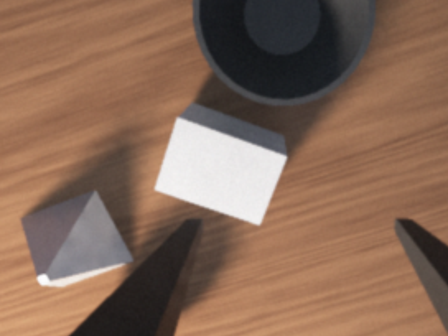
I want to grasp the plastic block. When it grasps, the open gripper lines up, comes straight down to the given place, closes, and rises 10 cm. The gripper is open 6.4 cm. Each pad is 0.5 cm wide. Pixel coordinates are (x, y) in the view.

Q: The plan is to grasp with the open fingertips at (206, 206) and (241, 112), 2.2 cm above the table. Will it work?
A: Yes.
